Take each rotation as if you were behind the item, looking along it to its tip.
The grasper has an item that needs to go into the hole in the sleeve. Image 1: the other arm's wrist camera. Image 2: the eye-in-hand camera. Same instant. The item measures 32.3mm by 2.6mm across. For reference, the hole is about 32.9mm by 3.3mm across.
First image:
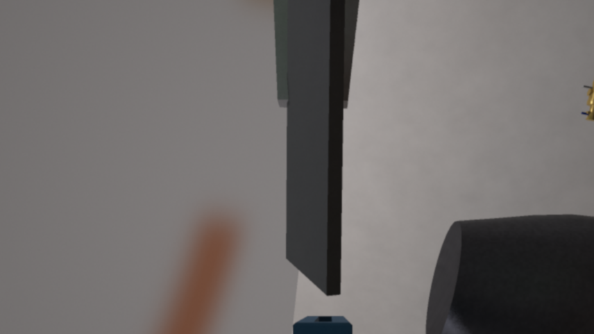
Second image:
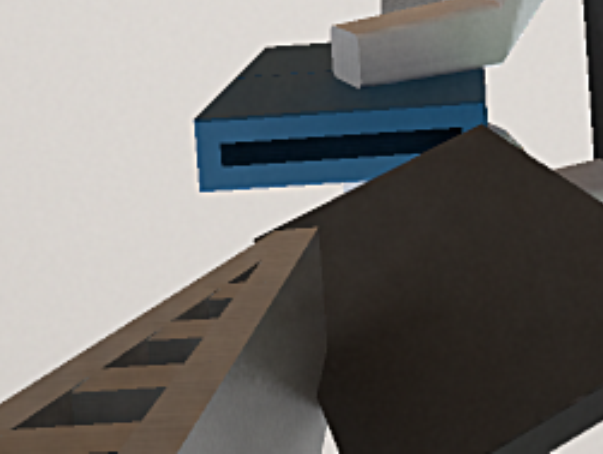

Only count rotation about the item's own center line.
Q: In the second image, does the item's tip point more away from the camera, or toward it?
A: away

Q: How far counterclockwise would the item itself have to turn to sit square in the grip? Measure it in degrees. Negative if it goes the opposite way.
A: -19

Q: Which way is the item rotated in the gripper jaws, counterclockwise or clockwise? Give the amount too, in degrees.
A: counterclockwise, 19°
